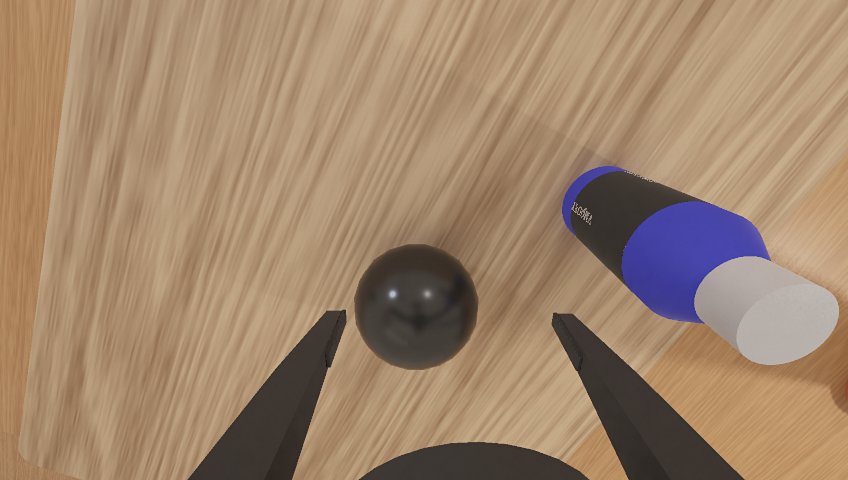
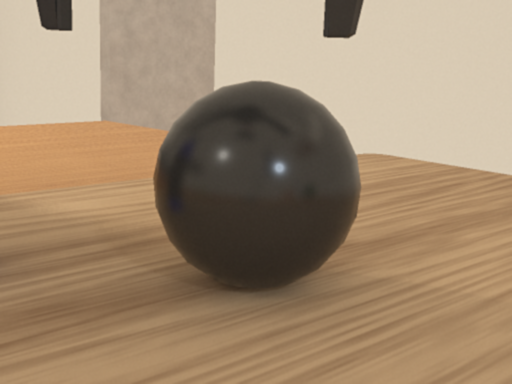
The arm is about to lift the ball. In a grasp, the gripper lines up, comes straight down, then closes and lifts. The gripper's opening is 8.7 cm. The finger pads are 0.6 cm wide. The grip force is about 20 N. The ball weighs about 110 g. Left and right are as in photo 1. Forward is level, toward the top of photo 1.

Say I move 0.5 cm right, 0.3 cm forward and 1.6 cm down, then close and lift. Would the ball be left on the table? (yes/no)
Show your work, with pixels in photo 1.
Open fingertips: [362, 291] and [552, 293]
Their height above the table: 6.8 cm
Way in: clear.
Between the pads: nothing. They close 0.9 cm short of it.
Answer: yes

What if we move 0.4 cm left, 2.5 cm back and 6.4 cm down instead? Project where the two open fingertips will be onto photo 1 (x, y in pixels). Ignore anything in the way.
[363, 291] and [507, 293]

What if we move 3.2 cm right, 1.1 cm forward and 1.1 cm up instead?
[420, 308] and [646, 311]
